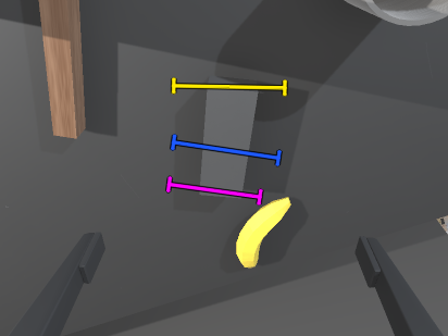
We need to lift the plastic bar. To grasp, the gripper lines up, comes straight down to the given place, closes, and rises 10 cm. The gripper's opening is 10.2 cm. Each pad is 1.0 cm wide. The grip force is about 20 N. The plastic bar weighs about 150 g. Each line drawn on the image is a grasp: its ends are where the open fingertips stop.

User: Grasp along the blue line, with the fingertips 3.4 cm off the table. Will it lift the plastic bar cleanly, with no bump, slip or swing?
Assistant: No
